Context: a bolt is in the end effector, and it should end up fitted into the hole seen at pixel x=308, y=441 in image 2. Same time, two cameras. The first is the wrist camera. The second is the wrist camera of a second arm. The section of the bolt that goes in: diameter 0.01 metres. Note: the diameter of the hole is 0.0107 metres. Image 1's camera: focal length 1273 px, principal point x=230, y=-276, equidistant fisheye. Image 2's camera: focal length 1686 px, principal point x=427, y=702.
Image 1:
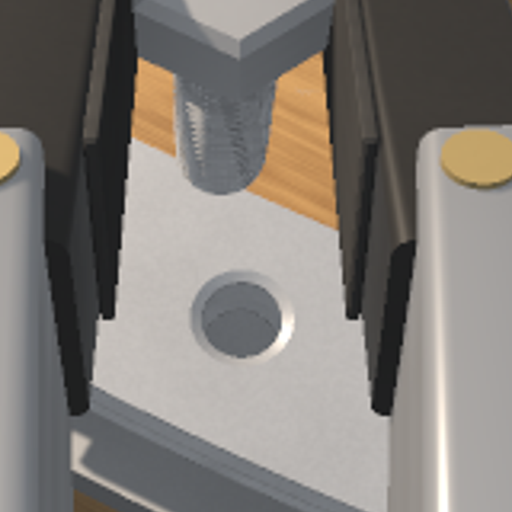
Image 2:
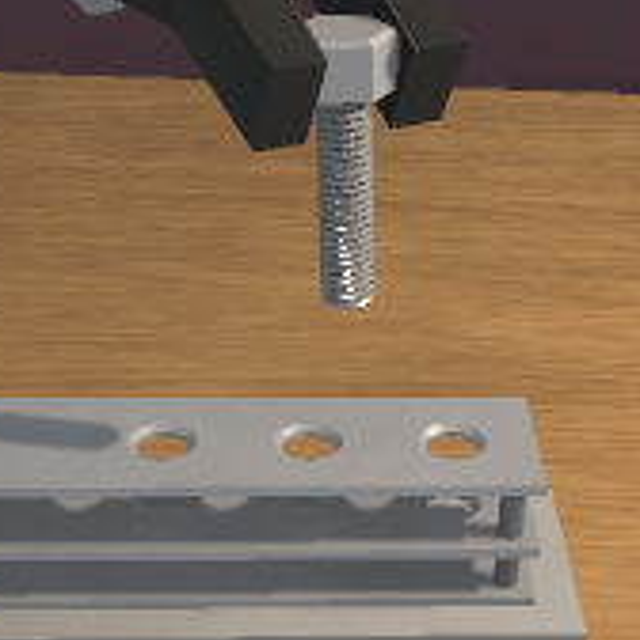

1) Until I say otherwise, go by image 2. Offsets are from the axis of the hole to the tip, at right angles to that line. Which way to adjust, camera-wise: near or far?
Far.
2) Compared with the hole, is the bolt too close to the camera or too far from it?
Too close
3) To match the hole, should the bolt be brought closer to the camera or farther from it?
Farther
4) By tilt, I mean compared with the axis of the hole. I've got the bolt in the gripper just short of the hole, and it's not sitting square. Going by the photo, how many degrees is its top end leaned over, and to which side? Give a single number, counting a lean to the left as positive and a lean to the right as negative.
2°
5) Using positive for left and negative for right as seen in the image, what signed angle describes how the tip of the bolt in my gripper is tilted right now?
-2°
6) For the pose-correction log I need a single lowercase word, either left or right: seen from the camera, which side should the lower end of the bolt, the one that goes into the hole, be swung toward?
left
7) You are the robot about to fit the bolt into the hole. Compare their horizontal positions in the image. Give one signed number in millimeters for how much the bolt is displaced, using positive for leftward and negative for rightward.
-7.1 mm
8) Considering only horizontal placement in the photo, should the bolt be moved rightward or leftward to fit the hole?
It should be moved leftward.
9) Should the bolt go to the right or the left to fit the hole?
It should go to the left.
